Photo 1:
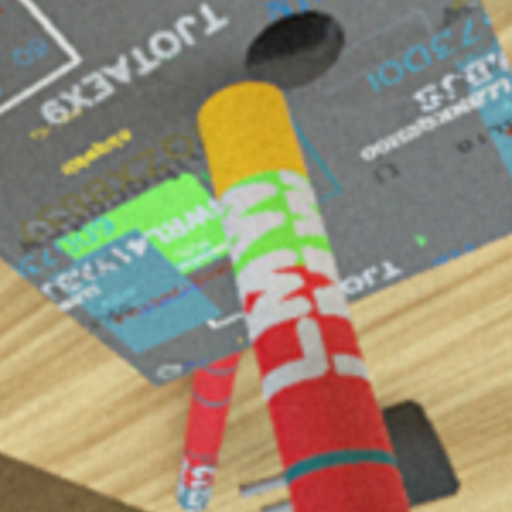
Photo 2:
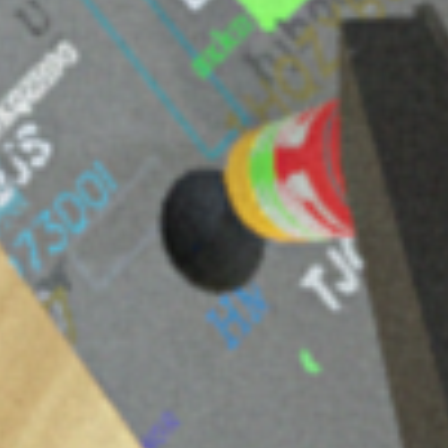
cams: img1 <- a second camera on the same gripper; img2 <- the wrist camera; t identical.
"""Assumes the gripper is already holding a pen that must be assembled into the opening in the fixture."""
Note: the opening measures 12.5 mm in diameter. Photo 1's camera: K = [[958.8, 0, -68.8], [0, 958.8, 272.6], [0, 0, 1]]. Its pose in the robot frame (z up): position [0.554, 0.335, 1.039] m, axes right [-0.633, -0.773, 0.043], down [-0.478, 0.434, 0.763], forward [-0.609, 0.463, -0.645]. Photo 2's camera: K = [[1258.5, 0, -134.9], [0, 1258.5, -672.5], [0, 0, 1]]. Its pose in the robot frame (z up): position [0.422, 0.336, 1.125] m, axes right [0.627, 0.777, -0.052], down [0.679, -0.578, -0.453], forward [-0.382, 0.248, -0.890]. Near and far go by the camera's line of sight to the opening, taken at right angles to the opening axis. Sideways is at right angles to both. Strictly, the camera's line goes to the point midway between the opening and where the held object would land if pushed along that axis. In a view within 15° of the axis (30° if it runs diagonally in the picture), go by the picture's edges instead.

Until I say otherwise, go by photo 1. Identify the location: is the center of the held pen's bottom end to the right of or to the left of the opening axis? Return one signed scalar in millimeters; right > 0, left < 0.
-8.6
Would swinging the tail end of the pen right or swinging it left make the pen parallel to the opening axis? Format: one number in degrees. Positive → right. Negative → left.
5
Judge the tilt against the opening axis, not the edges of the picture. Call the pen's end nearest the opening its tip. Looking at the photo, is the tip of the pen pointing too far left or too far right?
It's pointing too far right.
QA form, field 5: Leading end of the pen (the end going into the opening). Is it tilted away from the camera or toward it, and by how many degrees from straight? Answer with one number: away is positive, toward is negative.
-8°
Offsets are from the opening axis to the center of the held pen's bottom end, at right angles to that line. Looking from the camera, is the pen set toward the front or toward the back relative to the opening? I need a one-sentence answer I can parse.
It is set toward the back.
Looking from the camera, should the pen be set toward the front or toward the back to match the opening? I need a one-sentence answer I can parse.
It should be set toward the front.
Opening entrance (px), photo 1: [294, 52]
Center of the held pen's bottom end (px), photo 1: [239, 105]
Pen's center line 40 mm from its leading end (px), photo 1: [317, 389]
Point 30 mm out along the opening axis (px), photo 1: [374, 223]
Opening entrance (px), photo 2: [212, 230]
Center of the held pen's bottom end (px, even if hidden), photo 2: [271, 183]
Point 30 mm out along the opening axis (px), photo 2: [271, 286]
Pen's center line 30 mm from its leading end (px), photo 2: [334, 170]
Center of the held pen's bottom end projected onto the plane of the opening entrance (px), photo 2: [264, 178]
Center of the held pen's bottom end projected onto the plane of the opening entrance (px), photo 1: [231, 86]
